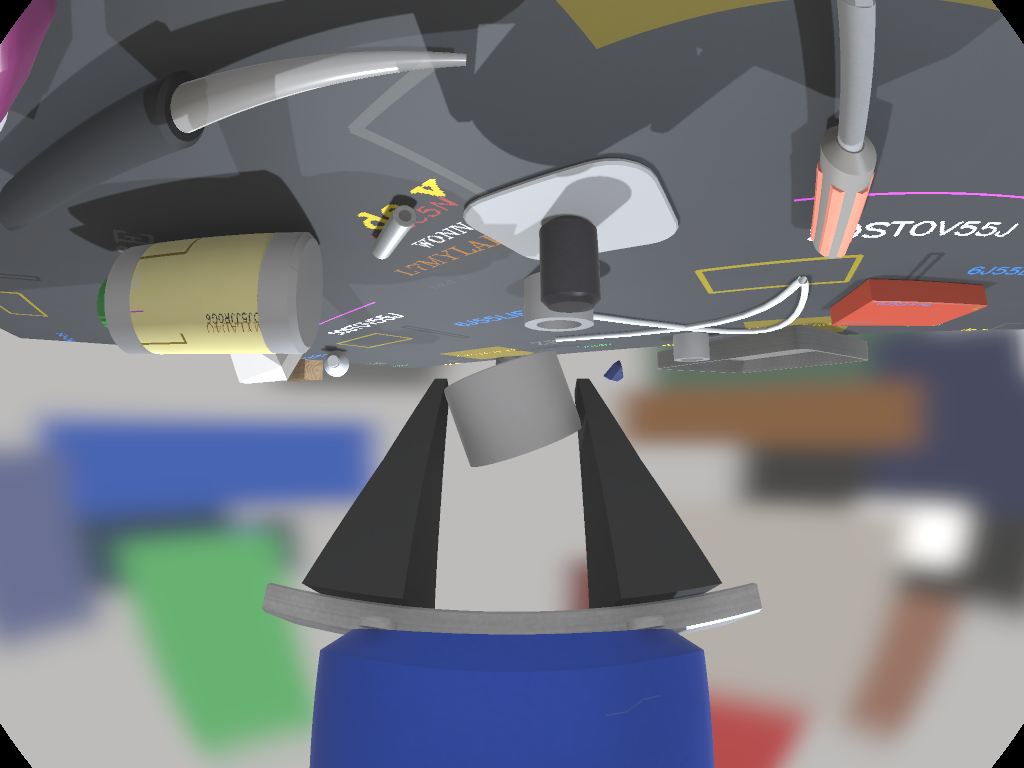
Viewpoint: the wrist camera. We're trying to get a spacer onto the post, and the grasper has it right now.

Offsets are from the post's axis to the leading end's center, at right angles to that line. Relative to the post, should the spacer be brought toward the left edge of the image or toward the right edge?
It should be brought toward the right edge.

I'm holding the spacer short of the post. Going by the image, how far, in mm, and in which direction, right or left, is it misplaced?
18.6 mm, left

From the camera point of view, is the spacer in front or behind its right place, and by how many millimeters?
In front, 6.7 mm

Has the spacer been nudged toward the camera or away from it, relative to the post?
Toward it

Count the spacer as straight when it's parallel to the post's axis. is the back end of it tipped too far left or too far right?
right

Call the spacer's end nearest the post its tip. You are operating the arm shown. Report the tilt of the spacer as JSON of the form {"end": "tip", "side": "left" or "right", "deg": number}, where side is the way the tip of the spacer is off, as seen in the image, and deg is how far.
{"end": "tip", "side": "left", "deg": 20}
